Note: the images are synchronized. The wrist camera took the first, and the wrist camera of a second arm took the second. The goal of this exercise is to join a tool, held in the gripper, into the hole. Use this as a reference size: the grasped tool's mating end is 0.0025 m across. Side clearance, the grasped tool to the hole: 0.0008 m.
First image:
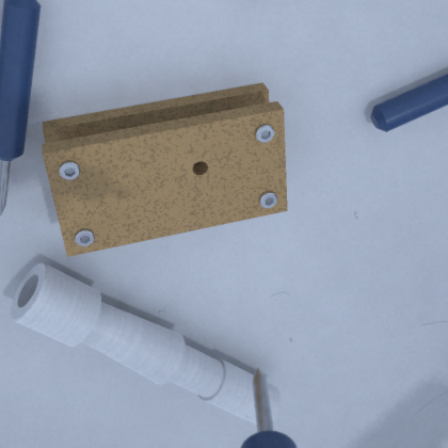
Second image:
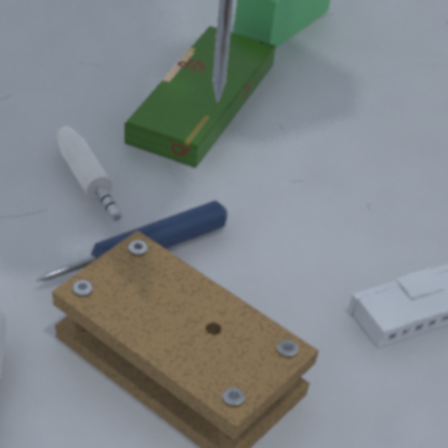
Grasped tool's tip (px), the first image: x=257, y=368
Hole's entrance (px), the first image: x=200, y=168
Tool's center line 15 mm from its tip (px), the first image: x=265, y=430
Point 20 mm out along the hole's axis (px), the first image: x=218, y=211
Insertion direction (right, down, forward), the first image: [-0.21, -0.44, 0.87]
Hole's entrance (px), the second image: x=213, y=328
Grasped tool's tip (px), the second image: x=217, y=102
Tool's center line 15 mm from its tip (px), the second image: x=224, y=16
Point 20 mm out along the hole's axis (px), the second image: x=221, y=269
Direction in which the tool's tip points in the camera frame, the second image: [-0.04, 0.81, 0.59]
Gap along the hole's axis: 63.1 mm
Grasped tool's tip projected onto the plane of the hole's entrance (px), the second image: x=194, y=326
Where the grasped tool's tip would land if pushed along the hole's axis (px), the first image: x=186, y=180

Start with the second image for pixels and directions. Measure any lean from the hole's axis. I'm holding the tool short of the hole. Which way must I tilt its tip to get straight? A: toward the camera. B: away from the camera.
B

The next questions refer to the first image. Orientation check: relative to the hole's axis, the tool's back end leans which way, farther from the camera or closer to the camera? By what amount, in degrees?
Closer, 16.1°

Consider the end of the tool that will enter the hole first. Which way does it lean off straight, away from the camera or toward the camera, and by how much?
Away from the camera, 16.1°

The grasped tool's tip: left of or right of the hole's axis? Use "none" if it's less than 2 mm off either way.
Left

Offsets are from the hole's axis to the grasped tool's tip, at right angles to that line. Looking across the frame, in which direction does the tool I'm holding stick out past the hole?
To the left.
